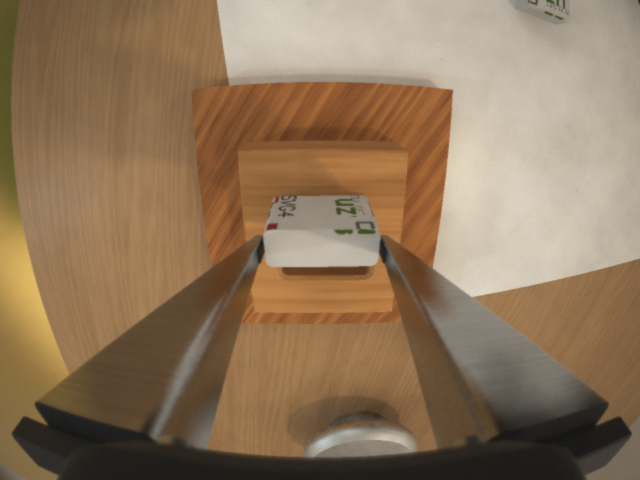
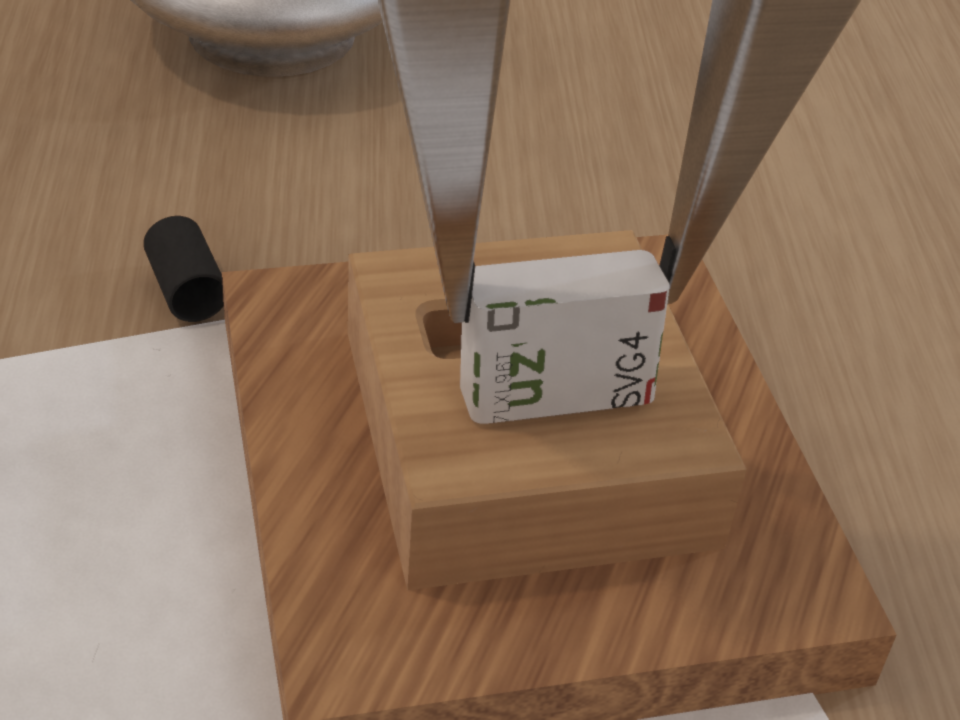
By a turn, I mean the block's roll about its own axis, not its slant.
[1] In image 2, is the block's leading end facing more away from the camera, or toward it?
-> Away
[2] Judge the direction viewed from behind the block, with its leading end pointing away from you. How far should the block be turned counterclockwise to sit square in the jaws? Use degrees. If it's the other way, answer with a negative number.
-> 0
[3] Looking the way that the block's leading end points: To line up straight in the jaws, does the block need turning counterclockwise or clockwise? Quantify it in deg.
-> 0°
